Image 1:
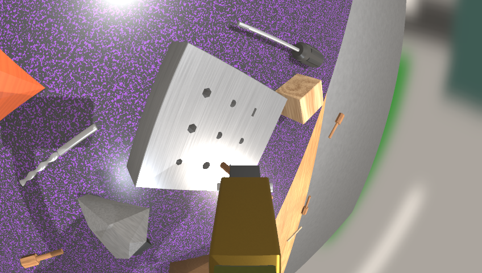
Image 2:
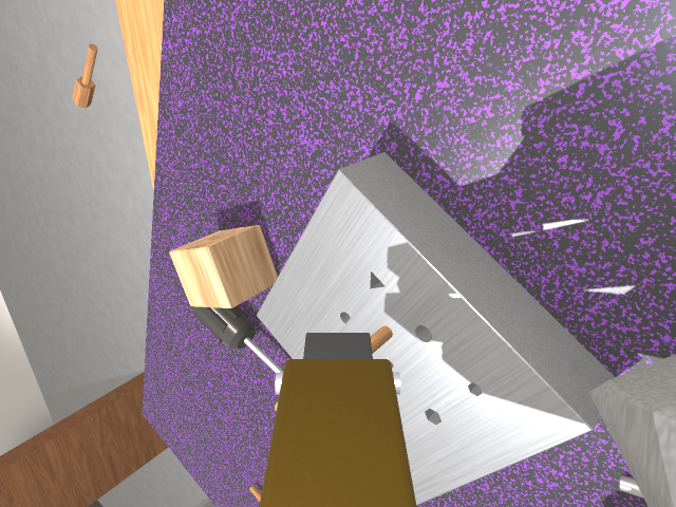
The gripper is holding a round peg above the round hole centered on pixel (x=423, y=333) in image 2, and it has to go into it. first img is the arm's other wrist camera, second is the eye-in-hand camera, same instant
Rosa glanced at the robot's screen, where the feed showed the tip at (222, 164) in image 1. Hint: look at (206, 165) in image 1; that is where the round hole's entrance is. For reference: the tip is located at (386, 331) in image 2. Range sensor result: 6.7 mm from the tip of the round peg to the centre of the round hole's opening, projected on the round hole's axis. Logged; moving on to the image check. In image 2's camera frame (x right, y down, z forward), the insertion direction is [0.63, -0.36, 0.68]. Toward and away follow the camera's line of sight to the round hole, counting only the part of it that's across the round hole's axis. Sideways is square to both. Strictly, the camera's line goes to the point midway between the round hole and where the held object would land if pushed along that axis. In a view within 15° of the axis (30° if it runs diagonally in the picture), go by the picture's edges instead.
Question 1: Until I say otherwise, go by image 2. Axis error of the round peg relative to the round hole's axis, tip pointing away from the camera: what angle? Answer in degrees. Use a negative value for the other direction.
0
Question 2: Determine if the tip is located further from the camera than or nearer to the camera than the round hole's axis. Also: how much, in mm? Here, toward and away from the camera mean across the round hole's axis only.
further, 5.4 mm
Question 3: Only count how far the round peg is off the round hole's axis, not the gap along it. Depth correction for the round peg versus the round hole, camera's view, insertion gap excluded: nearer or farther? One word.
nearer
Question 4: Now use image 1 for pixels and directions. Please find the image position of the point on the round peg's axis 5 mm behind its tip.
(226, 168)
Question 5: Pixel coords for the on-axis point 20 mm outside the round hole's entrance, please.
(221, 180)
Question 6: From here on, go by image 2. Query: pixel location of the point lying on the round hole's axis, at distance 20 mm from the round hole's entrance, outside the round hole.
(389, 366)
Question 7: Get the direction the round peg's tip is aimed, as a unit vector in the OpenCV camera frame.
[0.63, -0.36, 0.68]
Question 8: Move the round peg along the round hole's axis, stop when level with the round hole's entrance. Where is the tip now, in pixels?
(397, 322)
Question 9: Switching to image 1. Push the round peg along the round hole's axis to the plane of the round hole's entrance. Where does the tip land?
(217, 160)
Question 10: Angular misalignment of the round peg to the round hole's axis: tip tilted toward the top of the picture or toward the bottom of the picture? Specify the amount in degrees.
0°
